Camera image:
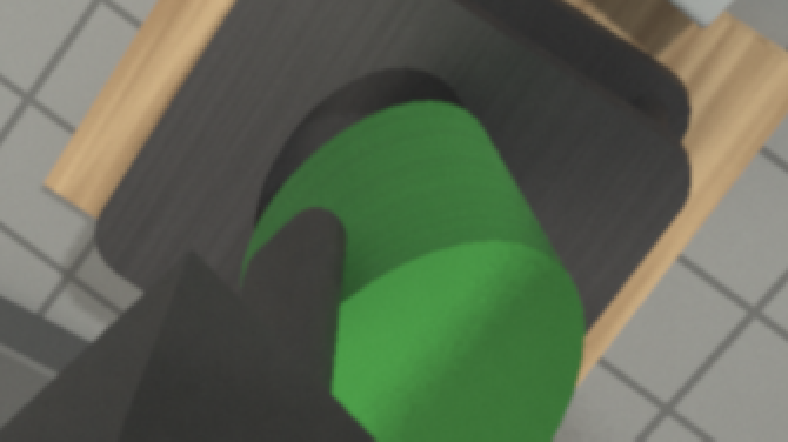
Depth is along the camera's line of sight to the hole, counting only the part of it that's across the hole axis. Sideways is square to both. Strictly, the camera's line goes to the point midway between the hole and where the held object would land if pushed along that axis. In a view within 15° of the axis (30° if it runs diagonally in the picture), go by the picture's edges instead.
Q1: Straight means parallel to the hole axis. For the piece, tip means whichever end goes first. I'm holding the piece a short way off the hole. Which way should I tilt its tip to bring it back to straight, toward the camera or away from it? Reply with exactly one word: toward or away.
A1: toward
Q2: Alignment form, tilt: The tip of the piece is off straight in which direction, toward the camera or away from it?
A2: The tip is off straight by 18° away from the camera.
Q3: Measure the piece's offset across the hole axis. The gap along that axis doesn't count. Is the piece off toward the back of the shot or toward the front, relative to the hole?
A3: Toward the front
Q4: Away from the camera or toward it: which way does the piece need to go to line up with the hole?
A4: away
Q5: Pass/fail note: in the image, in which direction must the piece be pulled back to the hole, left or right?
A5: Left
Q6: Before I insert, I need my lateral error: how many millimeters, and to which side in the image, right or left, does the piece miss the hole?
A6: 2.0 mm, right
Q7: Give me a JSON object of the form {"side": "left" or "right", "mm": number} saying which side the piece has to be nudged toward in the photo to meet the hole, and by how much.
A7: {"side": "left", "mm": 2.0}
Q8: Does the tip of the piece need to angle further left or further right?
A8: Further right
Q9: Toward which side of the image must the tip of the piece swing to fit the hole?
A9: Right
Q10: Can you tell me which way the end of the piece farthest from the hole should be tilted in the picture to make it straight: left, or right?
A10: Left
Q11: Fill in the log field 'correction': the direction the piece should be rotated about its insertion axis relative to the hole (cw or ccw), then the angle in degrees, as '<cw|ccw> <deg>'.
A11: ccw 14
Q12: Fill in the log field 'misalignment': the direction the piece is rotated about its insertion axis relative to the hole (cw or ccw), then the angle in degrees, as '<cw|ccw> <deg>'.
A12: cw 14
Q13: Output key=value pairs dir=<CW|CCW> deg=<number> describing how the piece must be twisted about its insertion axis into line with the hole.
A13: dir=CCW deg=14
